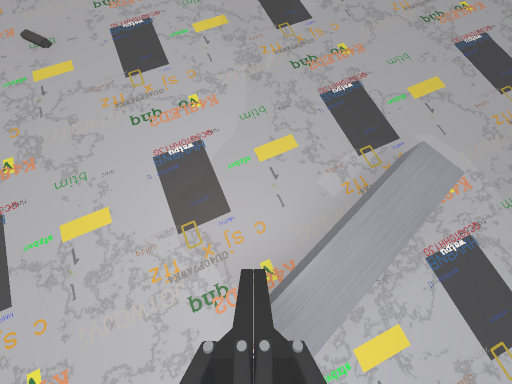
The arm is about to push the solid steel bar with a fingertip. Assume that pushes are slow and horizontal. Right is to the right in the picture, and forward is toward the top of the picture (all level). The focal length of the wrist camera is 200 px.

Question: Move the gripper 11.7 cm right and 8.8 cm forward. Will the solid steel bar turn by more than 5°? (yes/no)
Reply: no

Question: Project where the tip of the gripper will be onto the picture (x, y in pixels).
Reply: (391, 168)

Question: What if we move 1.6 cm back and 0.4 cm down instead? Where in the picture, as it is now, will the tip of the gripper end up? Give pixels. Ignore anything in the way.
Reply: (253, 303)

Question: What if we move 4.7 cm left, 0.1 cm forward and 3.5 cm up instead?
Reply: (167, 287)

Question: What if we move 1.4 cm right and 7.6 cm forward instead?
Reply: (271, 180)

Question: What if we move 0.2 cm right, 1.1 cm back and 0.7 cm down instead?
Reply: (255, 295)
